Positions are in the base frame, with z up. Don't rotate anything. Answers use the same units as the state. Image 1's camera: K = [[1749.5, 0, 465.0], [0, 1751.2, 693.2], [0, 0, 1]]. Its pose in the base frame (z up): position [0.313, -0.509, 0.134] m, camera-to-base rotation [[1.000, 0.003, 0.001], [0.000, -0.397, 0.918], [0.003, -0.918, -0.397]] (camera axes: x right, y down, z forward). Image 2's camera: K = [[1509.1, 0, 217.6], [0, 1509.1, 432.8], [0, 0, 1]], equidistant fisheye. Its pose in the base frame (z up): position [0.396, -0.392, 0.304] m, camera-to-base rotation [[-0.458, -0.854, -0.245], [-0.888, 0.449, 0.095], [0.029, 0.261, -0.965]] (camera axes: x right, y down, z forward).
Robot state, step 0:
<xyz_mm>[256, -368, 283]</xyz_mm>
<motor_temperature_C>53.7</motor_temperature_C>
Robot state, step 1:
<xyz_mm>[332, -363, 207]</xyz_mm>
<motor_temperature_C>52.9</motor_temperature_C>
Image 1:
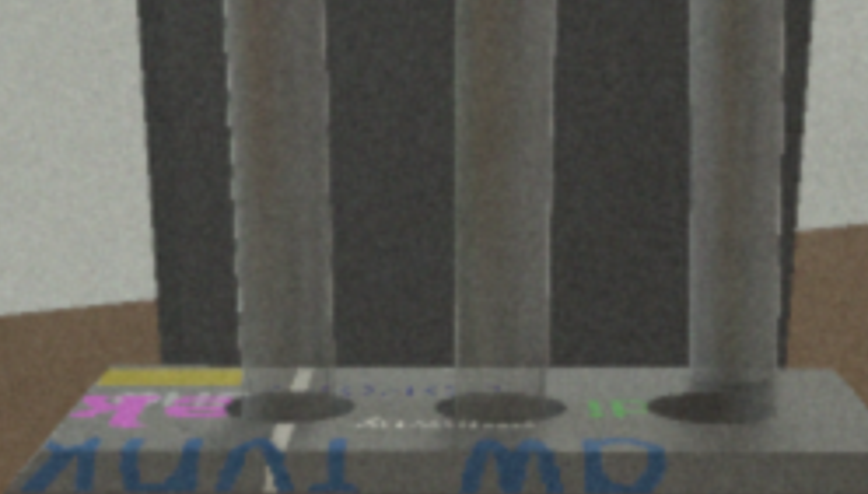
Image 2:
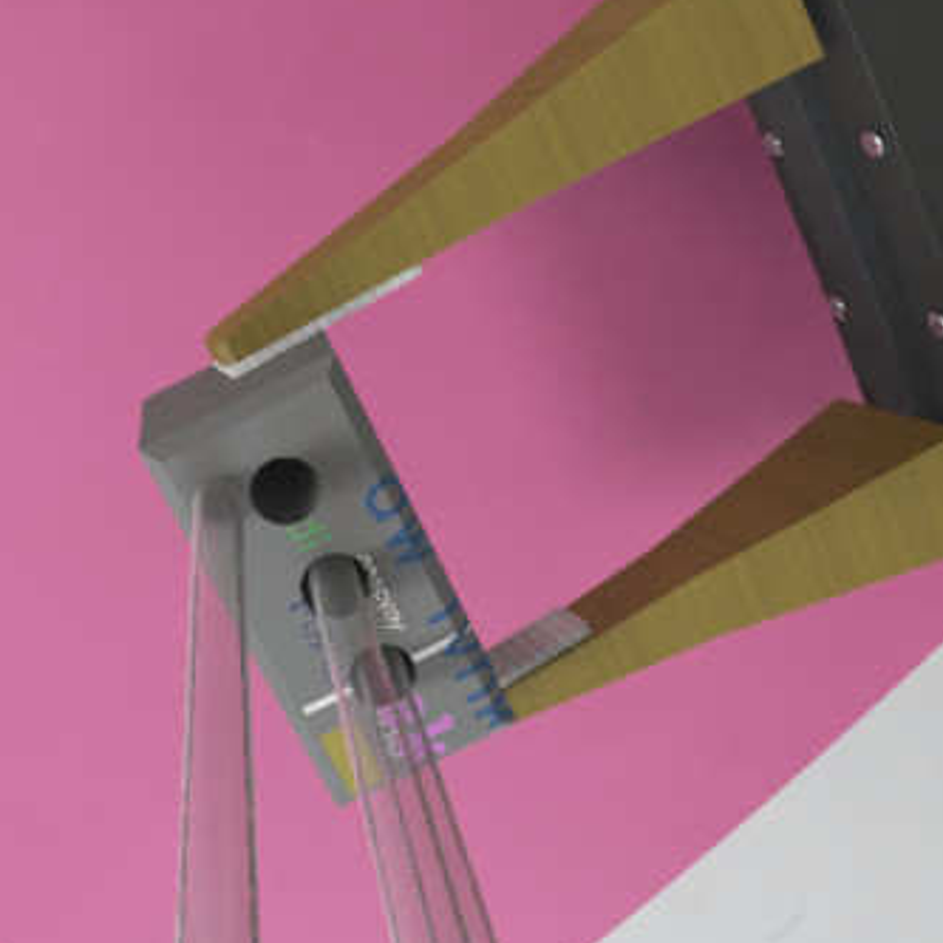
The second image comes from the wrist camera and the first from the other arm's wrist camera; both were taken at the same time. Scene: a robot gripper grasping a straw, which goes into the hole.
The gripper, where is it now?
[332, -363, 207]
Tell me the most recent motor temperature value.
52.9 C
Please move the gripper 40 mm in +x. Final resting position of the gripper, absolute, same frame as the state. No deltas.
[372, -363, 207]
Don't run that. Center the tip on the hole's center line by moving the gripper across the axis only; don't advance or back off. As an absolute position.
[329, -372, 207]
